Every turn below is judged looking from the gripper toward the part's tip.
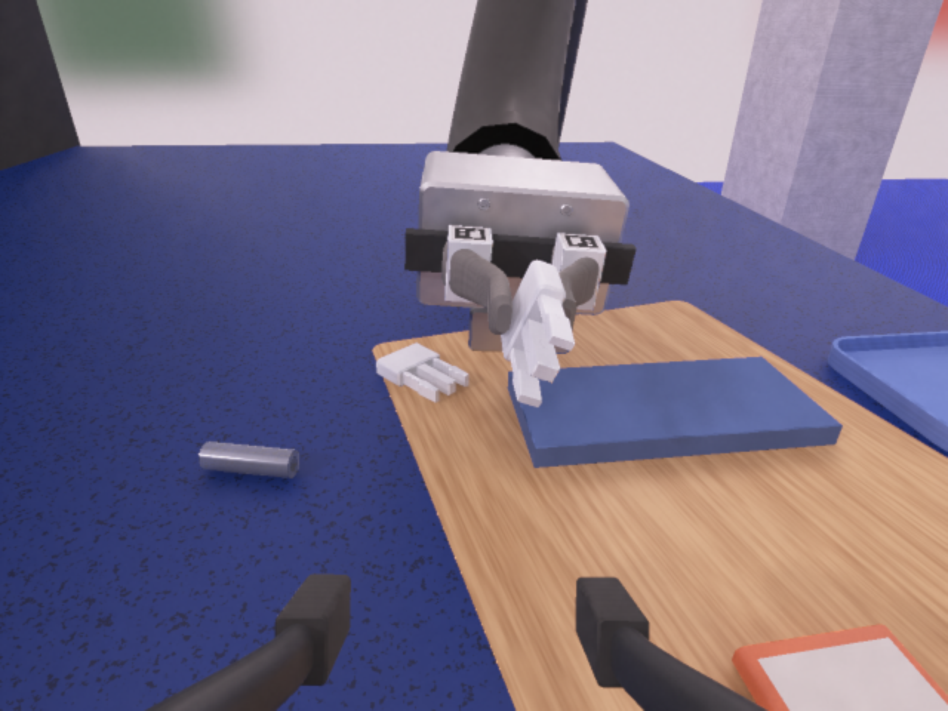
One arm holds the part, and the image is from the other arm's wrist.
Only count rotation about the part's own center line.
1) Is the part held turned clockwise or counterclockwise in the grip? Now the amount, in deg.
17° counterclockwise
